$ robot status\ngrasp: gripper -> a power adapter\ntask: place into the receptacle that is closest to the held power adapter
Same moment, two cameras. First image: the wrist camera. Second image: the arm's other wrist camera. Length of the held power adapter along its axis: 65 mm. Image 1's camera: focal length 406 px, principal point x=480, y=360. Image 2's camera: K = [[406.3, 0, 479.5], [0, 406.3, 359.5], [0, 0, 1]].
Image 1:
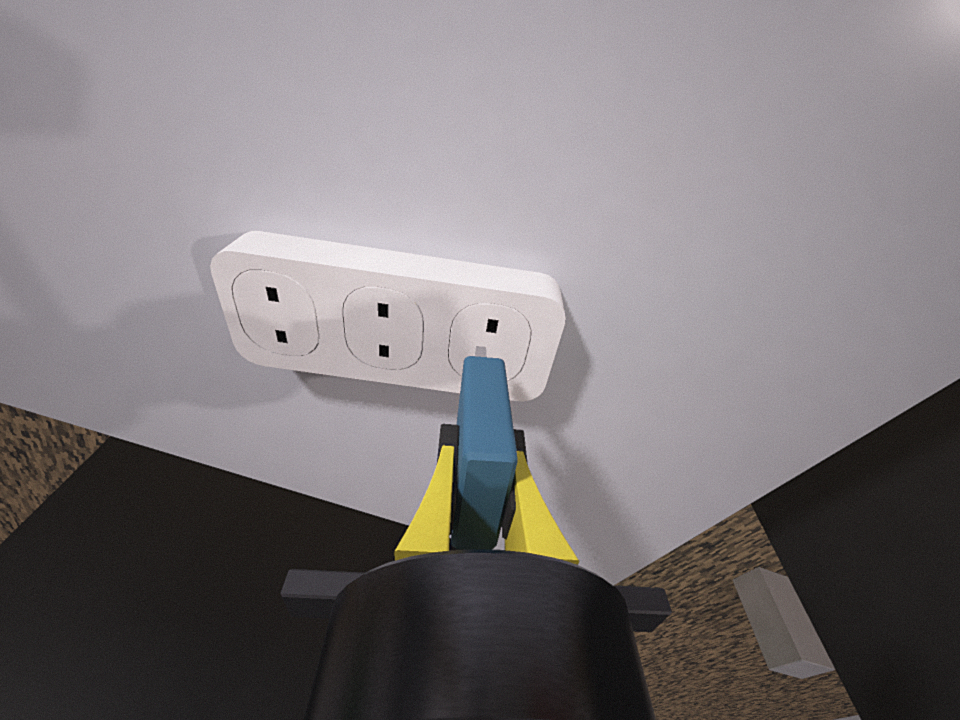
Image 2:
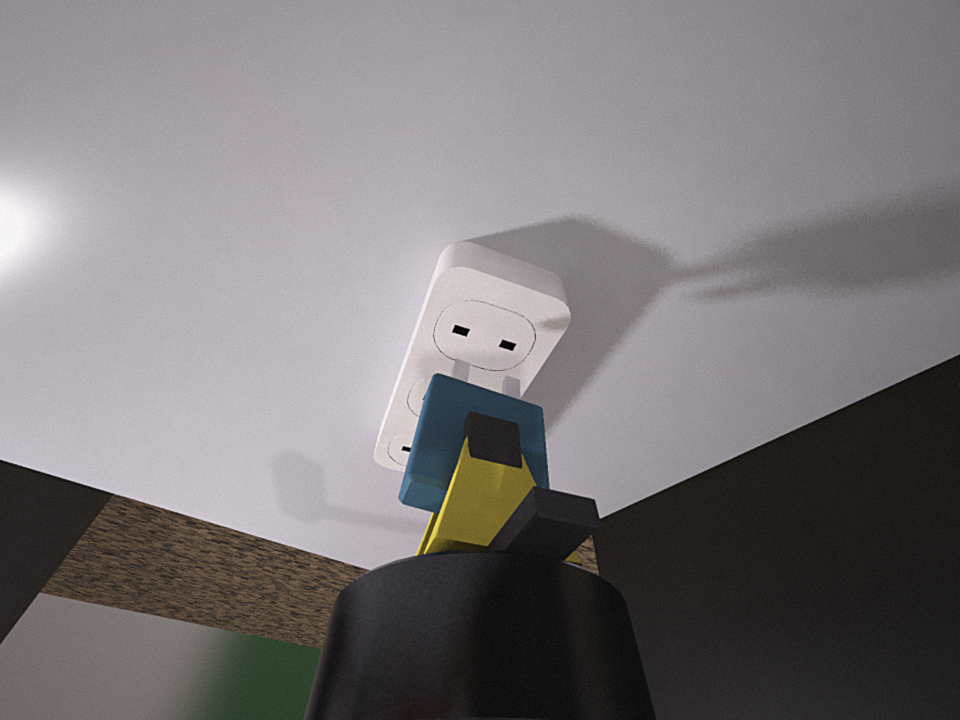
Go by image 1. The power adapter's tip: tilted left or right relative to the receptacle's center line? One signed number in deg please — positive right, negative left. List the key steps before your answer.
Tip at x=477, y=374
50 mm back along its center line: x=480, y=468
If it were straight, that would be at x=466, y=474
The difference has a component of 13.3 px right
At about 3.14 px/mm, that's 13.3 / 3.14 = 4.2 mm
Its tail end leans asin(4.2 / 50) = 5° that way, so its tip points left
So: -5
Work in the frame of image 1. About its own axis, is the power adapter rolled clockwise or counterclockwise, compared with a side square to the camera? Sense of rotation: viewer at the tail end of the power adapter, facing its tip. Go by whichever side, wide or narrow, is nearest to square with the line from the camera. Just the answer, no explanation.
clockwise
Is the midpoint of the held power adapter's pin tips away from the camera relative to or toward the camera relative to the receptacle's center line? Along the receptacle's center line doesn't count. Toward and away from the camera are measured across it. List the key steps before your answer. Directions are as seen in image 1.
Image 1: tip at x=477, y=374, receptacle at x=488, y=346
Image 2: tip at x=486, y=371, receptacle at x=484, y=338
Let g be the gap along the axis, d the offset away from image 1's camera, and s the offset to the right in image 1
s ≈ -3.8 mm
In image 1 it looks 11.9 mm out along the axis: 0.59 g + 0.8 d + 0.01 s = 11.9
In image 2 it looks 1.2 mm across the axis (right is positive): 0.96 d + 0.29 s = 1.2
Solving: g = 17.0 mm, d = 2.4 mm
So: away
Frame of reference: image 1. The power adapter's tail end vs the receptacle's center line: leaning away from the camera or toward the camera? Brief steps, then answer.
If it were straight, the power adapter would be seen about 40° from end-on
It's seen about 37° from end-on
Its tail end leans 40 - 37 = 3° toward the camera, so its tip points away from the camera
So: toward
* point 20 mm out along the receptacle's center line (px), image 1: x=486, y=375
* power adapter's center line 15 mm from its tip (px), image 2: x=484, y=395
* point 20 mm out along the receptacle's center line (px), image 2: x=483, y=369
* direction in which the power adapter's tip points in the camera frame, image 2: [0.07, -0.59, 0.80]
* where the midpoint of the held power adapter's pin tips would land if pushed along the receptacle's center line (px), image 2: x=487, y=345
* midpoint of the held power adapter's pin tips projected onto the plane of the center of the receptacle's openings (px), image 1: x=479, y=350
